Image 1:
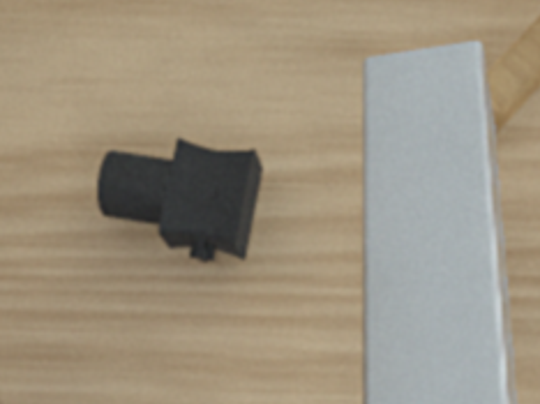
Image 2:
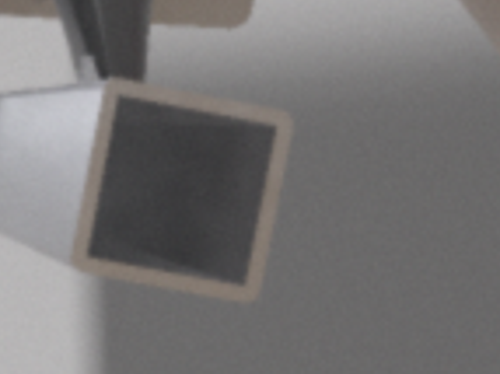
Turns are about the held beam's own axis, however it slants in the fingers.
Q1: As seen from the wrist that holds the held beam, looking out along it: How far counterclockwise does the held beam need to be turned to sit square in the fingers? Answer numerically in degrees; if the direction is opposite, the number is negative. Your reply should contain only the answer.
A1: -8
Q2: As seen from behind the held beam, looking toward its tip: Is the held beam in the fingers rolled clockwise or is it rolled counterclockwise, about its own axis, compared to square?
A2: Counterclockwise
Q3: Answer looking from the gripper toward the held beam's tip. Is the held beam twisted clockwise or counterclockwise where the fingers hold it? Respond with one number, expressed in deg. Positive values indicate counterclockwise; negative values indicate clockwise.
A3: 8
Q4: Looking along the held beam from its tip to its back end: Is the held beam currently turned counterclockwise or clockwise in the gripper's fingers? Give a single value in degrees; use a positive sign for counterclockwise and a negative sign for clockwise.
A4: -8
